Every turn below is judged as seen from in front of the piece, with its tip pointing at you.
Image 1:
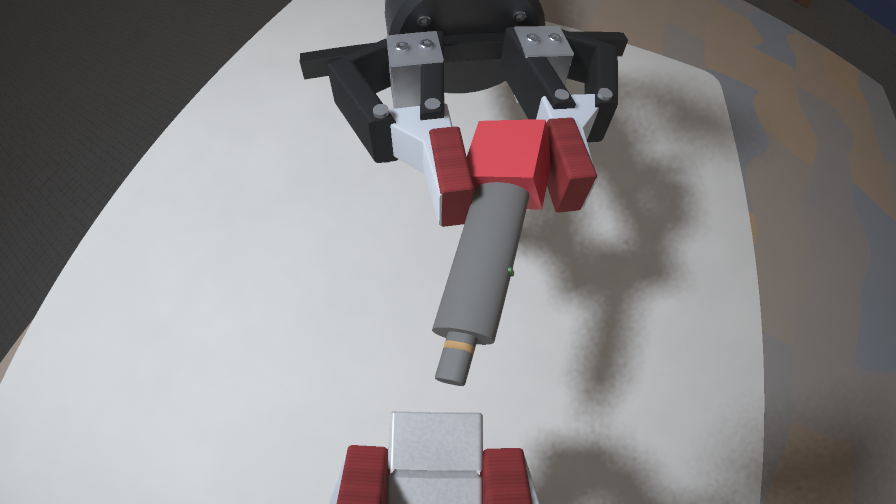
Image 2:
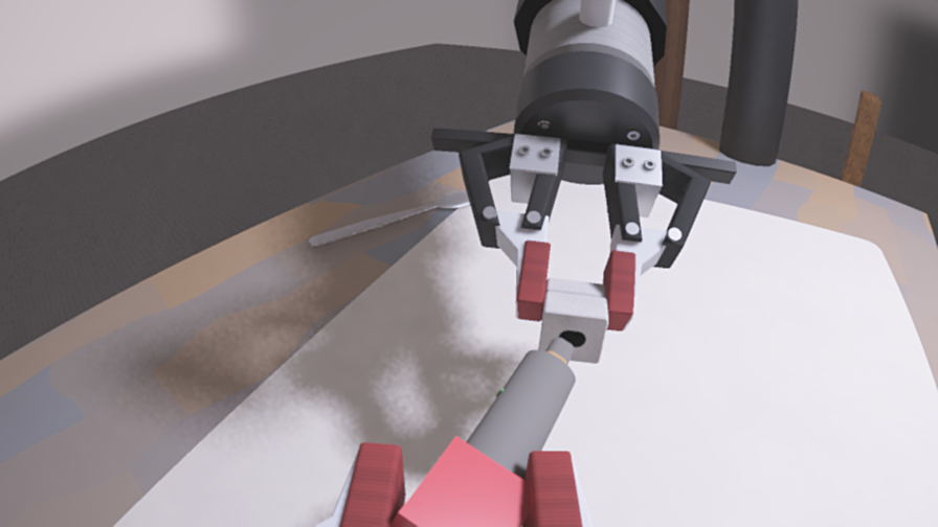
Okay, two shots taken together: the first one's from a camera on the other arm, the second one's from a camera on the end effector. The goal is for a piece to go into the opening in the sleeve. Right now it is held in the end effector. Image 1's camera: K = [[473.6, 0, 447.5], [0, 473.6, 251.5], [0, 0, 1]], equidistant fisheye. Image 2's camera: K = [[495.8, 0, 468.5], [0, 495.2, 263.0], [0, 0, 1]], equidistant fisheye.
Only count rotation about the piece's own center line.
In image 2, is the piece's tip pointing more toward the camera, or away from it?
away
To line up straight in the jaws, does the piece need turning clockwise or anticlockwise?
clockwise
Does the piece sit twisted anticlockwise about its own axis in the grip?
yes
